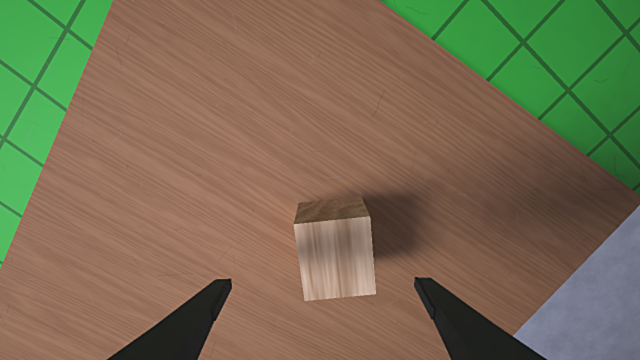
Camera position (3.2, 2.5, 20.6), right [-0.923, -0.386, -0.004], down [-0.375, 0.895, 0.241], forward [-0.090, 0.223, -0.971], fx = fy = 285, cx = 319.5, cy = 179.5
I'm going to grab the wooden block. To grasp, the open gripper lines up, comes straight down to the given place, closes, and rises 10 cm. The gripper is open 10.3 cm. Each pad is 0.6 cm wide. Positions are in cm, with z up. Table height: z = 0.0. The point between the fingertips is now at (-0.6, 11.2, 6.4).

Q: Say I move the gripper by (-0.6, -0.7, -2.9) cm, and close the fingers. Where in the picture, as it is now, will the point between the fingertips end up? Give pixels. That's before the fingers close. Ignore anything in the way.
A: (335, 251)

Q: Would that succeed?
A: Yes

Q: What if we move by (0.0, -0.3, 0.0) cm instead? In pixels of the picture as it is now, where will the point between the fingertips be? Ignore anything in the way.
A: (325, 277)

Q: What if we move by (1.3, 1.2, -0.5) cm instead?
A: (294, 286)

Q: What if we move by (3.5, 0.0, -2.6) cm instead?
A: (272, 239)
